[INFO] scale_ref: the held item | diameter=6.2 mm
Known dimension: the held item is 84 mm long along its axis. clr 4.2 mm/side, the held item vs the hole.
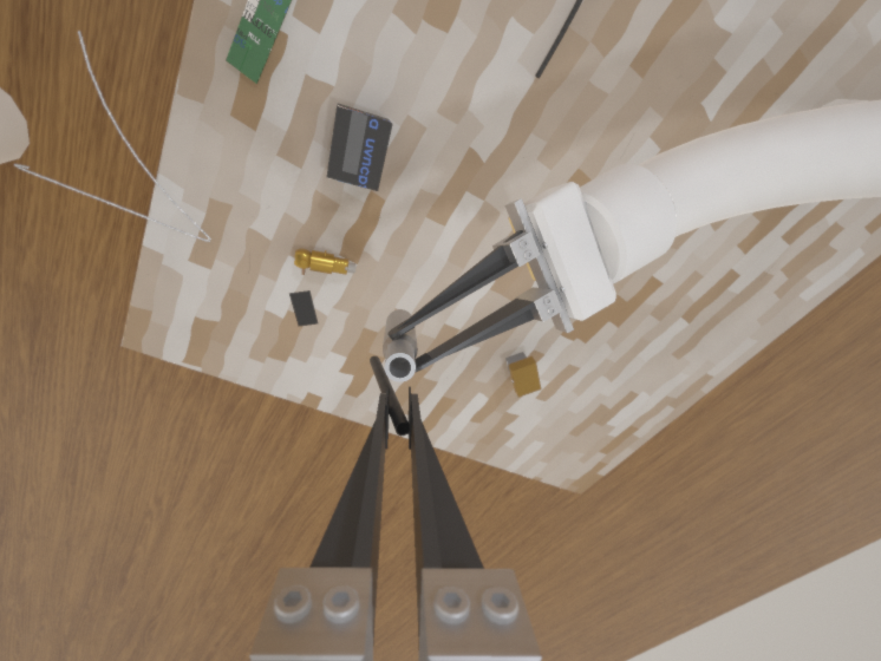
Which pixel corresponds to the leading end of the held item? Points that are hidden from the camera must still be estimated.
(374, 360)
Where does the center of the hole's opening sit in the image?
(400, 367)
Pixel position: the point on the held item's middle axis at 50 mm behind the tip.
(388, 395)
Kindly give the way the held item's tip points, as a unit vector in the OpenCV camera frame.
[-0.20, -0.37, 0.91]
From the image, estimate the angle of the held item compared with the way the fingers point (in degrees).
11.2°
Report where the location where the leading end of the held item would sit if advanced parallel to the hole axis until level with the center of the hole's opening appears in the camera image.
(376, 348)
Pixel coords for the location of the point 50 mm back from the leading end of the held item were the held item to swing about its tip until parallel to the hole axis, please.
(368, 395)
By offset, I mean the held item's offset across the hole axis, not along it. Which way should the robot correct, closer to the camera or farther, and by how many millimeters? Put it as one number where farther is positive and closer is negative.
+11.9 mm
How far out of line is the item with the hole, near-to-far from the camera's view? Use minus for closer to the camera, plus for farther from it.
-11.9 mm
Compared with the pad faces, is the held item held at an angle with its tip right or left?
Left
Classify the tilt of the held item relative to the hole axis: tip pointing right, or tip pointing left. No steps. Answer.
Left
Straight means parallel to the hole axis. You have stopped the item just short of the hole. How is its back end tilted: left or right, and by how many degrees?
Right, 11.2°
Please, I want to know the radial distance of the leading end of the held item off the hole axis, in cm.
2.00 cm
